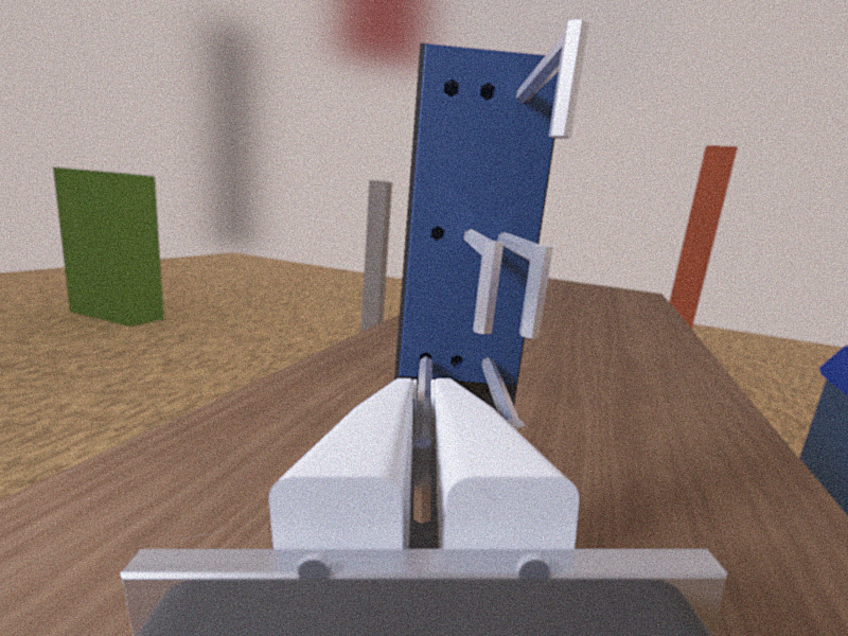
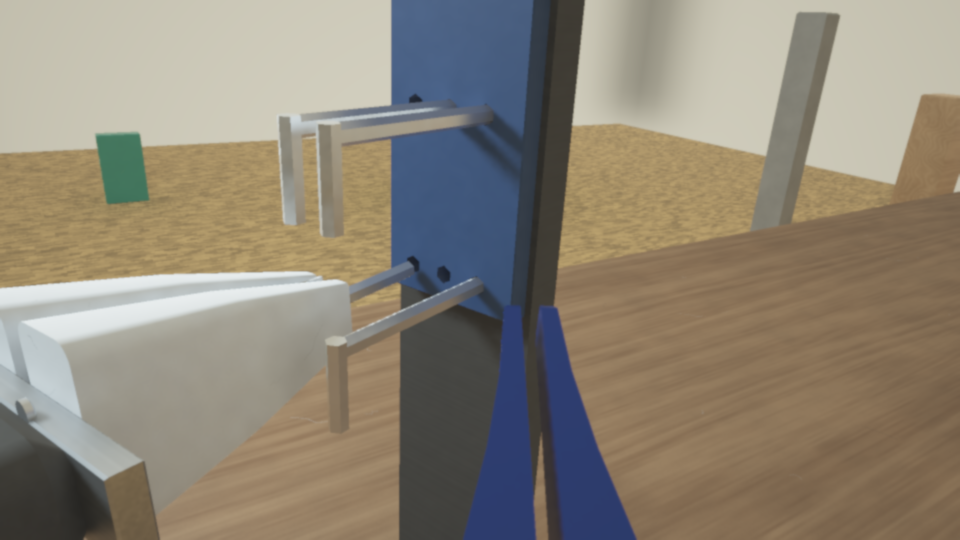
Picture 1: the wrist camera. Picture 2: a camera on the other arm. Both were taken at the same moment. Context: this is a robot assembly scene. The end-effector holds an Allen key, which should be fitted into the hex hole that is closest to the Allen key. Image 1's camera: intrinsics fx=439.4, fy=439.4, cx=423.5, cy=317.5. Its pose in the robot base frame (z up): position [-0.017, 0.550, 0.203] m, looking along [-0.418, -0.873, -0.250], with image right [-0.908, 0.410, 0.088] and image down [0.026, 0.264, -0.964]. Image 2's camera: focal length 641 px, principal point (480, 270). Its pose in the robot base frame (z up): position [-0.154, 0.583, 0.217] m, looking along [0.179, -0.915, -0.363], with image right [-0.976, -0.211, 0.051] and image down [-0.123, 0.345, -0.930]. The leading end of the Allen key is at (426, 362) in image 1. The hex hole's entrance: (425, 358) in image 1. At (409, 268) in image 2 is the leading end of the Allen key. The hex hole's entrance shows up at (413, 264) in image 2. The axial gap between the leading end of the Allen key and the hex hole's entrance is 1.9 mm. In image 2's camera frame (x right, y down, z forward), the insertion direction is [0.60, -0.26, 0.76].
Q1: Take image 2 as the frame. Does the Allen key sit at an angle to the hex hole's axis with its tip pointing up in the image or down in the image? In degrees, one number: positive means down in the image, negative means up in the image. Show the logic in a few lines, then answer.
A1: Tip at (409, 268)
20 mm back along its center line: (364, 288)
If it were straight, that would be at (364, 285)
The difference has a component of 2.3 px down in the image
At about 3.29 px/mm, that's 2.3 / 3.29 = 0.7 mm
Its tail end leans asin(0.7 / 20) = 2° that way, so its tip points up in the image
=> -2
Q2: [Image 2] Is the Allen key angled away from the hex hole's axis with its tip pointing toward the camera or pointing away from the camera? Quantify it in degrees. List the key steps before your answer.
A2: If it were straight, the Allen key would be seen about 47° from end-on
It's seen about 49° from end-on
Its tail end leans 49 - 47 = 2° away from the camera, so its tip points toward the camera
=> Toward, 2 deg
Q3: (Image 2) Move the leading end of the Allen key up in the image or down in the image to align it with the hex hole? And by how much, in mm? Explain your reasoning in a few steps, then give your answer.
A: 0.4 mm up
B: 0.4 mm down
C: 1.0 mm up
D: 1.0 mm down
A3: Tip at (409, 268), hex hole at (413, 264)
Gap along the axis ≈ 1.9 mm
Pushed straight in, it lands at (413, 267)
Its miss has a component of 2.9 px down in the image
Scale that way ≈ 3.04 px/mm
Offset = 2.9 / 3.04 = 1.0 mm
=> C
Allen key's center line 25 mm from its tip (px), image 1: (424, 390)
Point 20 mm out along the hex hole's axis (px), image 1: (425, 377)
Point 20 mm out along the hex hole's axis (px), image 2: (368, 281)
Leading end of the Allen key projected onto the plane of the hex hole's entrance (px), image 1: (426, 361)
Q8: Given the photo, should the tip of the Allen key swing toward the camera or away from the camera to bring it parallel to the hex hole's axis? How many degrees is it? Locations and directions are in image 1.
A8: Away, 3 deg
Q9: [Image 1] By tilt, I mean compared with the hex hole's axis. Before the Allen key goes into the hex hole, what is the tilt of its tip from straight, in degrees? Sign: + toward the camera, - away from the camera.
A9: +3°
